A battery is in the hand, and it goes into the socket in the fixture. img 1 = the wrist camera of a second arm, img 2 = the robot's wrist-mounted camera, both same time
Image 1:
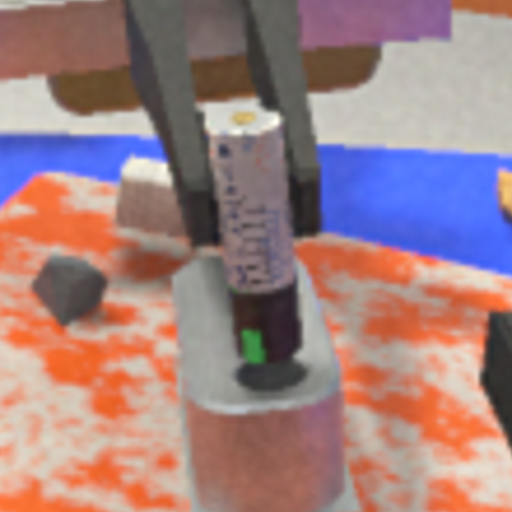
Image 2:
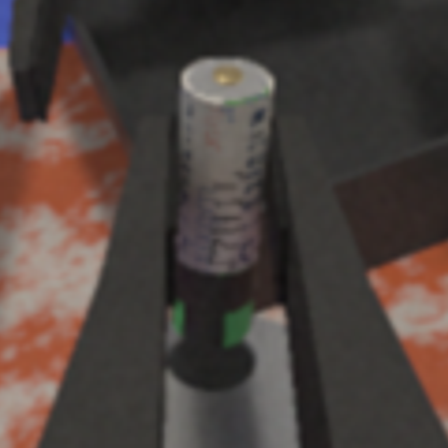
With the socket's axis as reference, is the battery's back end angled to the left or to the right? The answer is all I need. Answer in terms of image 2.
Right
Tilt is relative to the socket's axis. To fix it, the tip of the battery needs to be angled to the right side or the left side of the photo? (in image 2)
It needs to be angled to the right side.
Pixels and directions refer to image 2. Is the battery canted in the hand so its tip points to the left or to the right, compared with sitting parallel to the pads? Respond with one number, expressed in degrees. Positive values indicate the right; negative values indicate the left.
-2
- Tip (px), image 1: (269, 347)
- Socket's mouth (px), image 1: (270, 371)
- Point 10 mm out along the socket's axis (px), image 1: (267, 329)
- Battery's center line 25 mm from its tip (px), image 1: (257, 238)
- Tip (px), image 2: (211, 322)
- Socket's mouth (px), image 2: (211, 359)
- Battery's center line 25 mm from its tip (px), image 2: (219, 208)
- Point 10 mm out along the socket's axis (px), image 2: (212, 316)
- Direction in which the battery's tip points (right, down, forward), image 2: [-0.04, 0.84, 0.53]
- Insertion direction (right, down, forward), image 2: [0.00, 0.84, 0.53]
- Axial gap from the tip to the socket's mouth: 0.0069 m
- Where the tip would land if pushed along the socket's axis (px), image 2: (211, 351)
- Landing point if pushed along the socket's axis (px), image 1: (271, 375)
